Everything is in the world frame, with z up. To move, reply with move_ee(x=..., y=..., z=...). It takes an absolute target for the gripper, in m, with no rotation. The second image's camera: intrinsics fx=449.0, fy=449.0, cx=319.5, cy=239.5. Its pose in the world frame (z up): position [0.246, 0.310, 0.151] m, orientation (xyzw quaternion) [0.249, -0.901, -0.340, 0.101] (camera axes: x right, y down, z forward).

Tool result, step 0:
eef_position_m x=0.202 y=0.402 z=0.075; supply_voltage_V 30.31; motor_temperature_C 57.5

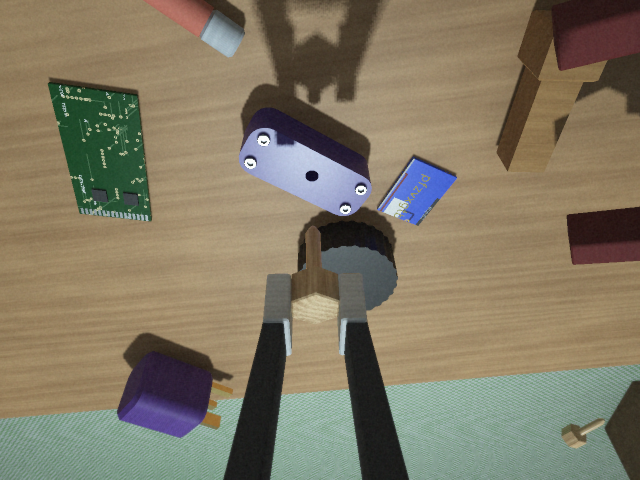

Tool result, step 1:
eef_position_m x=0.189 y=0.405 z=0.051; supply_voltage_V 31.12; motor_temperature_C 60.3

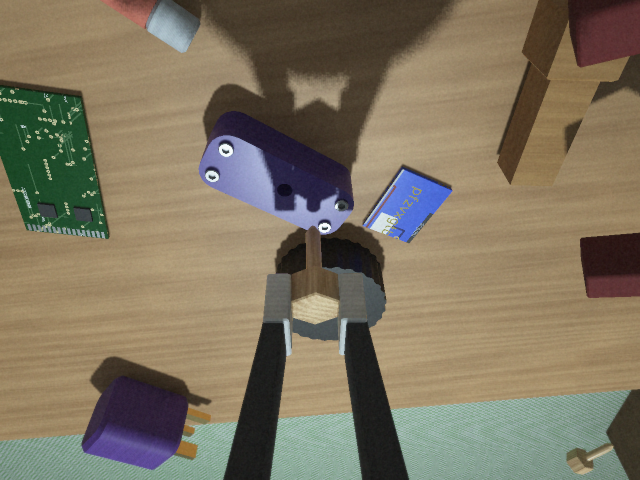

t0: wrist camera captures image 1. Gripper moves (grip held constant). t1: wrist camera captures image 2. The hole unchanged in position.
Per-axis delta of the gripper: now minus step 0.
x=-0.013 y=0.003 z=-0.024
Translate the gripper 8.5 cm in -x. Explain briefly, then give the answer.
Now at x=0.189 y=0.405 z=0.051
Move by x=-0.085 y=0.000 z=0.000
x: 0.189 - 0.085 = 0.104
y: 0.405 + 0.000 = 0.405
z: 0.051 + 0.000 = 0.051
So: move_ee(x=0.104, y=0.405, z=0.051)
